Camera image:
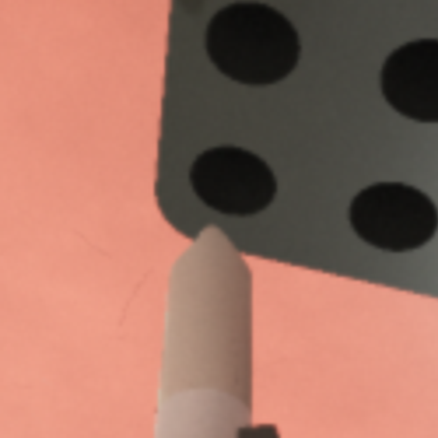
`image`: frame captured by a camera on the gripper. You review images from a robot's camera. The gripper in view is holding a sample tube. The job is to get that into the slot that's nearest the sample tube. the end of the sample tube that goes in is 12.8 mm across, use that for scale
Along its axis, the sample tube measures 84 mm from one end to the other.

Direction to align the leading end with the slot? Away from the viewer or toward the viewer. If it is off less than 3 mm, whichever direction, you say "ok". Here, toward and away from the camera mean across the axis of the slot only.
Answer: away

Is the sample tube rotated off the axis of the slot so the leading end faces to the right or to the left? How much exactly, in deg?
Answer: 10° left

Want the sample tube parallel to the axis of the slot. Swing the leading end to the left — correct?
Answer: no

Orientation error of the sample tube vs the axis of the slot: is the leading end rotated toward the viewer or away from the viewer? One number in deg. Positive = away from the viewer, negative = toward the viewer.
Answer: 7

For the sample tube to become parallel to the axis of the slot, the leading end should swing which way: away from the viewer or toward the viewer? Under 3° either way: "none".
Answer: toward

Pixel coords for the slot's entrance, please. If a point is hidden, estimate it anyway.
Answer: x=232, y=181

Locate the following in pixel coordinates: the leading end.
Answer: x=212, y=234

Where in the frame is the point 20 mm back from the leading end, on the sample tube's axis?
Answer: x=209, y=316

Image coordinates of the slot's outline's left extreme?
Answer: x=190, y=167

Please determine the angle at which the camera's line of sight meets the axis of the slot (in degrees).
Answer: 40

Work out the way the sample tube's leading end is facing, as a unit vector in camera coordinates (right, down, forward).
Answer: [0.04, -0.61, 0.79]

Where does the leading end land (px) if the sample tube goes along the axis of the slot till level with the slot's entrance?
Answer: x=246, y=139
